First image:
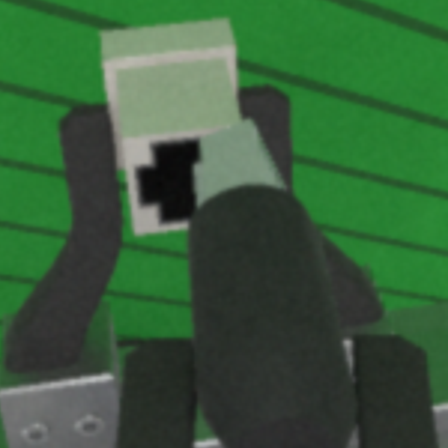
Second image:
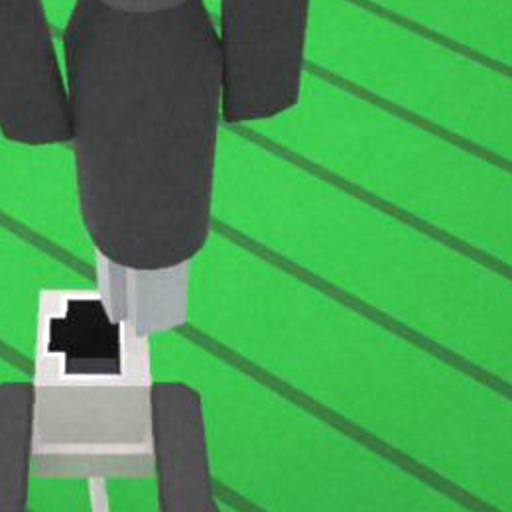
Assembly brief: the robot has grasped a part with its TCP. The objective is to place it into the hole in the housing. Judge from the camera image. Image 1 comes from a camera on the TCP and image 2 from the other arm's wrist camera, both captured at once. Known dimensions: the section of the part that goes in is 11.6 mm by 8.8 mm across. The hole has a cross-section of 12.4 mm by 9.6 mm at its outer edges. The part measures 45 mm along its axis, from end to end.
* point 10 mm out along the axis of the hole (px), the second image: (92, 288)
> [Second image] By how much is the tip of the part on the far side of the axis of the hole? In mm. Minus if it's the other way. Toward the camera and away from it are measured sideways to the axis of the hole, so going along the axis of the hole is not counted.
4.3
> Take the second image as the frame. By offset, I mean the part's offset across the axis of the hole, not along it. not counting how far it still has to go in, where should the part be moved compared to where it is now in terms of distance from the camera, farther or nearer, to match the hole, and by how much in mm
nearer, 4.3 mm
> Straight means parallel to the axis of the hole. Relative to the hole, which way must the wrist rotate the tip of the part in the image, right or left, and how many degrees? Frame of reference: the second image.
Left, 3.5 degrees
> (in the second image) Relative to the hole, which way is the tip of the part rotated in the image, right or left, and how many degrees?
Right, 3.5 degrees
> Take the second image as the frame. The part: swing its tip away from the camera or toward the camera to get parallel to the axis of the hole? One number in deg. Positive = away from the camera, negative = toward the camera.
0.8
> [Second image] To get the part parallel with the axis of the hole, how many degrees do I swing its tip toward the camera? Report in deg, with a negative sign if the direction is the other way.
-0.8
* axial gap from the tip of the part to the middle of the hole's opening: 2.8 mm
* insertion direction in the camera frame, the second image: [0.00, 0.67, 0.74]
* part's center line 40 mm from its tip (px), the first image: (281, 417)
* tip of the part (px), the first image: (243, 162)
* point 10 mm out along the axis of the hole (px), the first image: (195, 232)
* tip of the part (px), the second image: (144, 298)
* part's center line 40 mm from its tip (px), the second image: (141, 29)
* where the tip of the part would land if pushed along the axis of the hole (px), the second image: (143, 311)
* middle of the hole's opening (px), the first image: (187, 181)
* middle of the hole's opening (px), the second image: (92, 335)
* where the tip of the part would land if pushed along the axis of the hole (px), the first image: (240, 149)
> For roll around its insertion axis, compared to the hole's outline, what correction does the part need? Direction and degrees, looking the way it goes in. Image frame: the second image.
Clockwise 19.6°
